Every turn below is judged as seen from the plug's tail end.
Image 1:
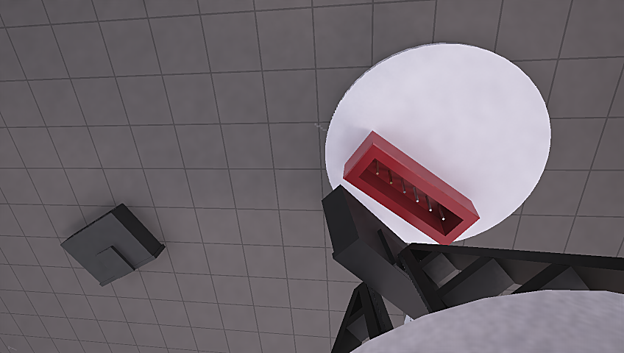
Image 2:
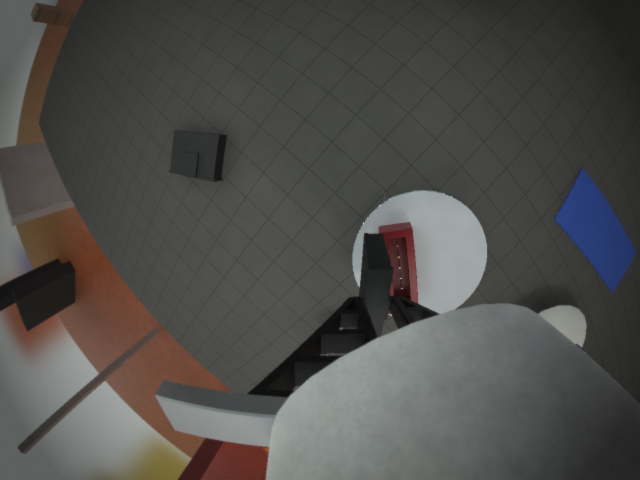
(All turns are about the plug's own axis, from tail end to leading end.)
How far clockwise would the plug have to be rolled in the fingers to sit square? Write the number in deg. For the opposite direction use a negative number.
2.7
